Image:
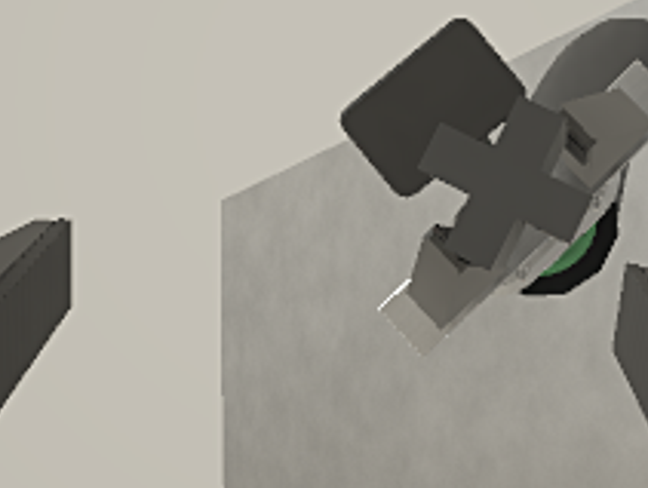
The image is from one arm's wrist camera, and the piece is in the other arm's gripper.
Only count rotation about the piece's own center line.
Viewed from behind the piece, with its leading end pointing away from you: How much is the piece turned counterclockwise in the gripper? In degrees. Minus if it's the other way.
-20
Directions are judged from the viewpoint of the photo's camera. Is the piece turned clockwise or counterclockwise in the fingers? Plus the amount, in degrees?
Counterclockwise, 20 degrees
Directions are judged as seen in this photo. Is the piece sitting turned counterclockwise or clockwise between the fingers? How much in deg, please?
Counterclockwise, 20 degrees
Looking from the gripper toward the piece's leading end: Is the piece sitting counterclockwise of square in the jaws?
No
